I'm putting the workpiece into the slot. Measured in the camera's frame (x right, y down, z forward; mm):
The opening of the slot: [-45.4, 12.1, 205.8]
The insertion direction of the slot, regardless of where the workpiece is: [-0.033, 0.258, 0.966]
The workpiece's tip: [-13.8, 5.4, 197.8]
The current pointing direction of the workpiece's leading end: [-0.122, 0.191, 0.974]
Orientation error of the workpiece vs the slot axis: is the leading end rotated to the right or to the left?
Left
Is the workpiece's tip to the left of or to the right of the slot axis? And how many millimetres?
Right, 31.3 mm
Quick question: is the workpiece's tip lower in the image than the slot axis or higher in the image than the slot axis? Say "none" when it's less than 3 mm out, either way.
Higher
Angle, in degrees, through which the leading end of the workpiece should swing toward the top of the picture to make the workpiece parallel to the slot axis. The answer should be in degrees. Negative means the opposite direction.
-4
